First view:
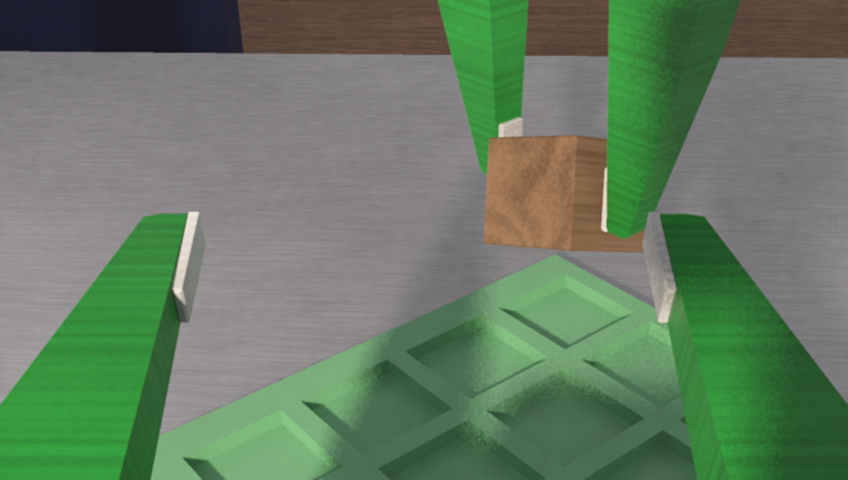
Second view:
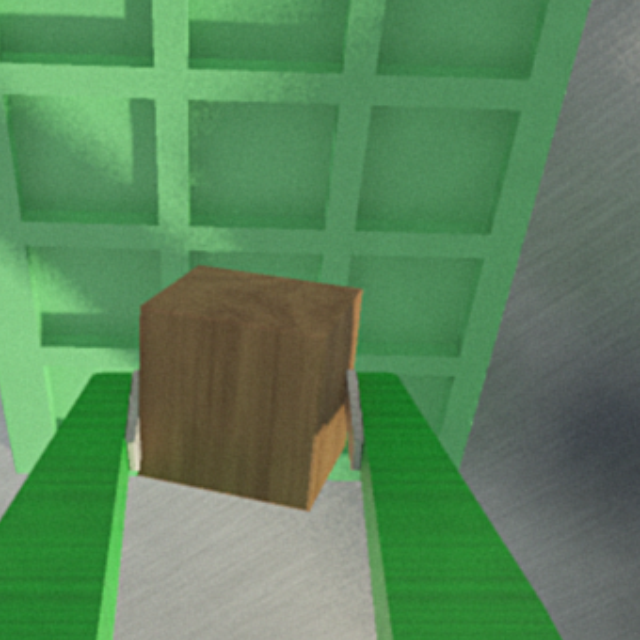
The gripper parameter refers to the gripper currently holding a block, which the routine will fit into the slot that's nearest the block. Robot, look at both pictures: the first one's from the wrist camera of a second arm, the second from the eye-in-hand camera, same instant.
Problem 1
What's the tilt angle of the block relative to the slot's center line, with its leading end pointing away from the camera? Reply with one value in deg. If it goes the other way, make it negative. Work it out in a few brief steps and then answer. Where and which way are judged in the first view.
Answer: If it were straight, the block would be seen about 60° from end-on
It's seen about 89° from end-on
Its rear end leans 89 - 60 = 29° away from the camera, so its leading end points toward the camera
=> -29
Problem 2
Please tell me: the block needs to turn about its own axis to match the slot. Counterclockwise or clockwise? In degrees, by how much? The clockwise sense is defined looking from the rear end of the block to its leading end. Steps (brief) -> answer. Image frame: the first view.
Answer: Across its leading end, its midline runs from (524, 245) to (611, 252)
Matched to the slot, that would run from (525, 245) to (610, 251)
So it's rolled about 2° counterclockwise
=> Clockwise, 2°
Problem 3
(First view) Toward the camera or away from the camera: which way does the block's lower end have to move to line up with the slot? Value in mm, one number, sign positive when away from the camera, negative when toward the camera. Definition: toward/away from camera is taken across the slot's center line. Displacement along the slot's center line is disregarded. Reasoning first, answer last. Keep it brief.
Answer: The first view: leading end at (565, 248), slot at (564, 414)
The second view: leading end at (273, 355), slot at (260, 168)
Let g be the gap along the axis, d the offset away from the first view's camera, and s the offset to the right in the first view
s ≈ -1.2 mm
In the first view it looks 36.8 mm out along the axis: 0.78 g + 0.62 d = 36.8
In the second view it looks 29.1 mm out along the axis: 0.52 g - 0.65 d - 0.55 s = 29.1
Solving: g = 50.1 mm, d = -3.7 mm
=> 3.7
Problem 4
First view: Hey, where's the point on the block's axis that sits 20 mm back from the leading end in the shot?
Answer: (570, 159)
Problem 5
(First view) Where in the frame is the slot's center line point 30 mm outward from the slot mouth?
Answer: (568, 313)
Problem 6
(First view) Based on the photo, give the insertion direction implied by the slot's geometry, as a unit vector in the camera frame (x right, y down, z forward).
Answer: [0.03, 0.87, 0.49]
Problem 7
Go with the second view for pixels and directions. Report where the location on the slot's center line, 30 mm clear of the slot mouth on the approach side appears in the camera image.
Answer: (262, 261)
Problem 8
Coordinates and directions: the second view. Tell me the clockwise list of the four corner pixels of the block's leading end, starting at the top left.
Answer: (199, 264), (362, 288), (345, 444), (193, 415)
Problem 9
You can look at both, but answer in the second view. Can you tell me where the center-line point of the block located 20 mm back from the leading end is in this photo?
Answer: (234, 400)
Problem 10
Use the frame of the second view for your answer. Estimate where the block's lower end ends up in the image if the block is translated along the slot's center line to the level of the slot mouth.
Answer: (268, 184)
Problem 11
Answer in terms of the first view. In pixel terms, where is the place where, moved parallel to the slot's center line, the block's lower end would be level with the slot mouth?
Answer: (559, 423)
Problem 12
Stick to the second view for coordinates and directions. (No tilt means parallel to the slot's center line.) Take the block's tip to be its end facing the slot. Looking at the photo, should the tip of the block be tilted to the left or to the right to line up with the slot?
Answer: To the left.
